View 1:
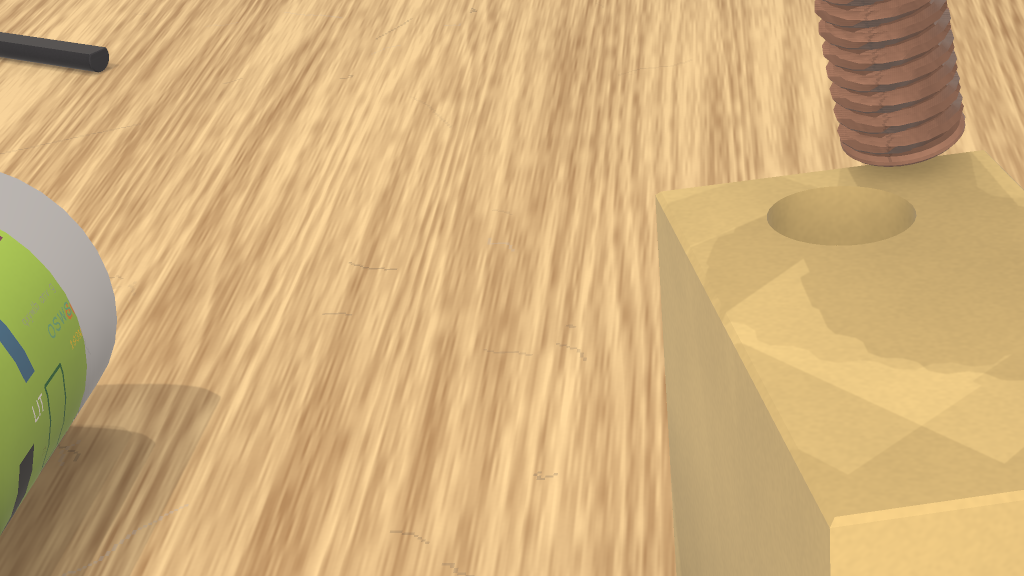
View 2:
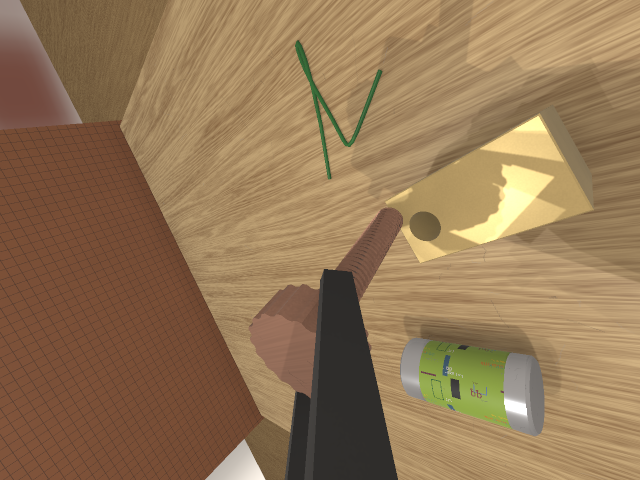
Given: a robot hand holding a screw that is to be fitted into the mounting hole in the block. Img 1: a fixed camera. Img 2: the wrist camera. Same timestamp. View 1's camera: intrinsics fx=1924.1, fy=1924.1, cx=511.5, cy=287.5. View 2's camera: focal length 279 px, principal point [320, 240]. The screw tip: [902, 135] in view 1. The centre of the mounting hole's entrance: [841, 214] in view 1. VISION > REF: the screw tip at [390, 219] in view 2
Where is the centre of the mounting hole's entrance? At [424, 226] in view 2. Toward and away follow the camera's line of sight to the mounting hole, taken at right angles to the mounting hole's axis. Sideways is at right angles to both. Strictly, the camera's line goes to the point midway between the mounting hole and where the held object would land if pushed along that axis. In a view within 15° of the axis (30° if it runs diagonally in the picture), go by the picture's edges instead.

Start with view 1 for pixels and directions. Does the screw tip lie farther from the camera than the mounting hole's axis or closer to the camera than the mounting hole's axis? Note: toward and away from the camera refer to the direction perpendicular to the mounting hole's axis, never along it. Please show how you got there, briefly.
View 1: tip at [902, 135], mounting hole at [841, 214]
View 2: tip at [390, 219], mounting hole at [424, 226]
Let g be the gap along the axis, d the offset away from view 1's camera, and s the offset to the right in view 1
s ≈ 7.4 mm
In view 1 it looks 9.7 mm out along the axis: 0.91 g + 0.4 d - 0.01 s = 9.7
In view 2 it looks -16.1 mm across the axis (down is positive): -0.56 d - 0.83 s = -16.1
Solving: g = 2.9 mm, d = 17.8 mm
Answer: farther

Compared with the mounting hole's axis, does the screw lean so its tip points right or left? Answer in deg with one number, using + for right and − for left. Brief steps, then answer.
Tip at [902, 135]
10 mm back along its center line: [891, 65]
If it were straight, that would be at [903, 59]
The difference has a component of 12.1 px left
At about 8.37 px/mm, that's 12.1 / 8.37 = 1.4 mm
Its back end leans asin(1.4 / 10) = 8° that way, so its tip points right
Answer: 8

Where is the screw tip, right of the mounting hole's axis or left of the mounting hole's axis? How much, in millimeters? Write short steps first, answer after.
Tip at [902, 135], mounting hole at [841, 214]
Gap along the axis ≈ 2.8 mm
Pushed straight in, it lands at [902, 156]
Its miss has a component of 61.9 px right
Scale that way ≈ 8.39 px/mm
Offset = 61.9 / 8.39 = 7.4 mm
Answer: 7.4 mm right

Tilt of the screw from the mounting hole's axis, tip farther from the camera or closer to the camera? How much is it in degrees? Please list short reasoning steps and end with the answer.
If it were straight, the screw would be seen about 68° from end-on
It's seen about 60° from end-on
Its back end leans 68 - 60 = 8° closer to the camera, so its tip points farther from the camera
Answer: 8° farther
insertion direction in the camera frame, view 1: [0.08, 0.90, 0.43]
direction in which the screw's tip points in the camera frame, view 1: [0.25, 0.81, 0.53]
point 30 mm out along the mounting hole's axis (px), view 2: [400, 248]
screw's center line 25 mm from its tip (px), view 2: [376, 240]
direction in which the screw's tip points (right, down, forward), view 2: [0.47, -0.49, 0.73]
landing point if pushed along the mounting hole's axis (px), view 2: [392, 217]
